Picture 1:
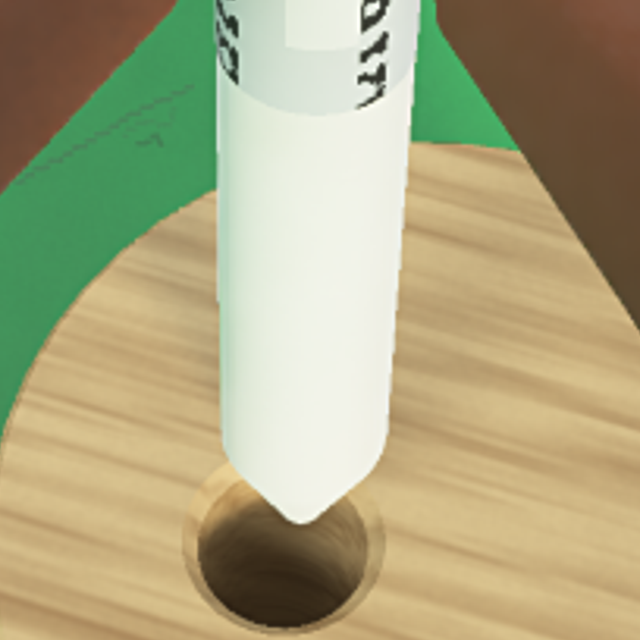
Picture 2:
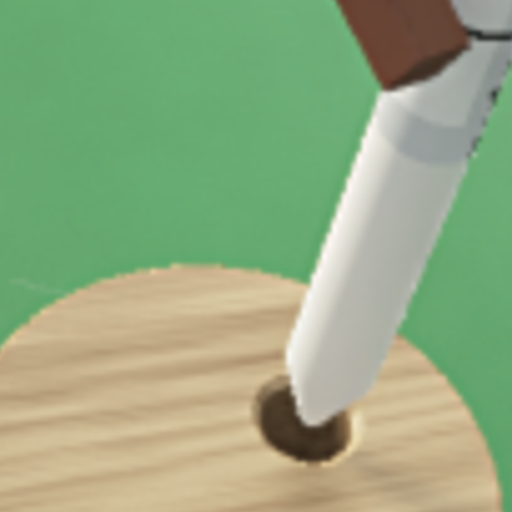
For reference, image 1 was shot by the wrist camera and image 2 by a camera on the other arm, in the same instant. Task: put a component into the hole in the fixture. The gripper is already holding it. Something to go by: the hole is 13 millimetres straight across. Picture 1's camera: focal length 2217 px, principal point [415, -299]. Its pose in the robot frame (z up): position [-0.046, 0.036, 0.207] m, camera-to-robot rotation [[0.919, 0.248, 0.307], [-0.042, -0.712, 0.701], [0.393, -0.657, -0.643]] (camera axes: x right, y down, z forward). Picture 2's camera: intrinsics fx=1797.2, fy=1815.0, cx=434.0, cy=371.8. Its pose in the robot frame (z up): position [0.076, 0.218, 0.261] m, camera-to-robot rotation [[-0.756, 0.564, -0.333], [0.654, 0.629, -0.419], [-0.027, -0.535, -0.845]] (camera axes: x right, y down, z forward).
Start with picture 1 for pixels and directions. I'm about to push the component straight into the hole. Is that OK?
Not yet. Tilt the component's rear end 2° right, pivoting on its tip. Shift the component 1 mm left and 1 mm toward the camera. Then push it straight in.
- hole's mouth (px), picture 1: [284, 538]
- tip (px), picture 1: [301, 504]
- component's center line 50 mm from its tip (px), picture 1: [315, 63]
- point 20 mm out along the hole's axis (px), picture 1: [298, 383]
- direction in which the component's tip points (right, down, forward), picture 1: [-0.05, 0.77, 0.64]
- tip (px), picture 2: [311, 417]
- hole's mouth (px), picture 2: [307, 418]
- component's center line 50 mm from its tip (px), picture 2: [419, 142]
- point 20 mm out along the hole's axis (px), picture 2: [343, 323]
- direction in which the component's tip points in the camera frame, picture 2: [-0.29, 0.63, 0.72]
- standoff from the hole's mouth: 2 mm
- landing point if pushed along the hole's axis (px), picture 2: [306, 428]
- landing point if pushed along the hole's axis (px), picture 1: [299, 522]
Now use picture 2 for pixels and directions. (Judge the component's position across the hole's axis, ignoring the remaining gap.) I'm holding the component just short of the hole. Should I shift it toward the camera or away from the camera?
I should shift it away from the camera.
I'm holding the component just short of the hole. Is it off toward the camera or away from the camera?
It's off toward the camera.
